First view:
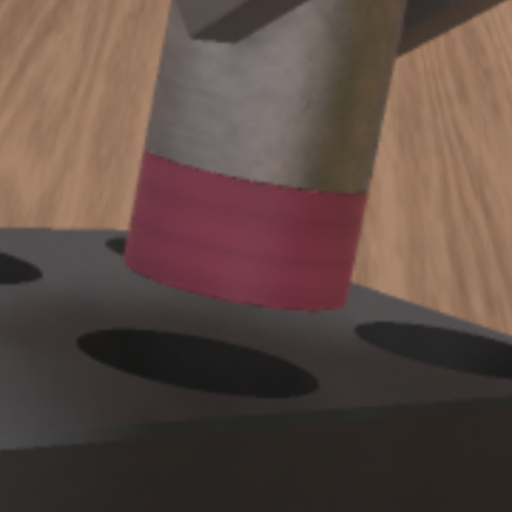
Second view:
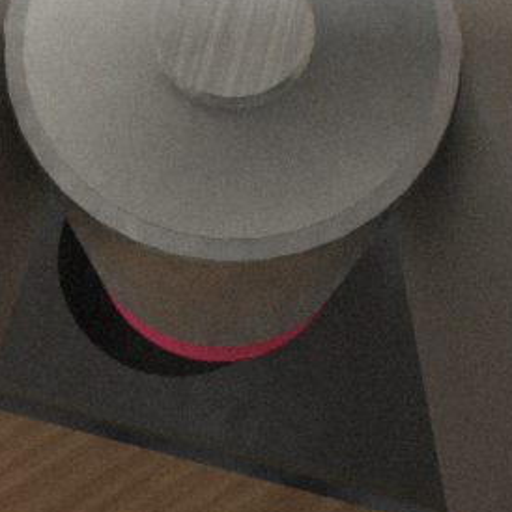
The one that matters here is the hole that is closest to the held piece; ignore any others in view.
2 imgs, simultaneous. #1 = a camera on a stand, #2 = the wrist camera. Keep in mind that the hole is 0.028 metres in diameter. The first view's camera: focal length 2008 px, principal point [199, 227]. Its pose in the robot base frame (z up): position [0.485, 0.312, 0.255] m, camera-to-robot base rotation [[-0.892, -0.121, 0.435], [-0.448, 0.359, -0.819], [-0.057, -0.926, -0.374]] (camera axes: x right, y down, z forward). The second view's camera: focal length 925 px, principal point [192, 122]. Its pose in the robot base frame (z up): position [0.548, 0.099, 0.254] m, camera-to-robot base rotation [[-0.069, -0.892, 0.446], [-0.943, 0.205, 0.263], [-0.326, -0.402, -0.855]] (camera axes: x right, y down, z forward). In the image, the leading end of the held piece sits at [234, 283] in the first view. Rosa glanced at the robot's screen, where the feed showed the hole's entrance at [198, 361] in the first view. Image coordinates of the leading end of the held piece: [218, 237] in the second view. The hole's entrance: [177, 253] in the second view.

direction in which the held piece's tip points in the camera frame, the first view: [-0.18, 0.97, 0.15]
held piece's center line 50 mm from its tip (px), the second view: [231, 35]
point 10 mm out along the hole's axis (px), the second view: [175, 233]
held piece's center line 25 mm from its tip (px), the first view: [275, 67]
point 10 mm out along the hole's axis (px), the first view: [214, 276]
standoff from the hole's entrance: 8.9 mm
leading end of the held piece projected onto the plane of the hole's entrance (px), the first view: [220, 358]
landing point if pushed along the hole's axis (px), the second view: [217, 255]
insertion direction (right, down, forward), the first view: [-0.18, 0.97, 0.15]
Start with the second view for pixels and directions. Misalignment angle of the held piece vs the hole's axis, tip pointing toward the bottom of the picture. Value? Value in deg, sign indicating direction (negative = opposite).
0
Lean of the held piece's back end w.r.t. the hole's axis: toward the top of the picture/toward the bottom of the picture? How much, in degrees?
0 degrees
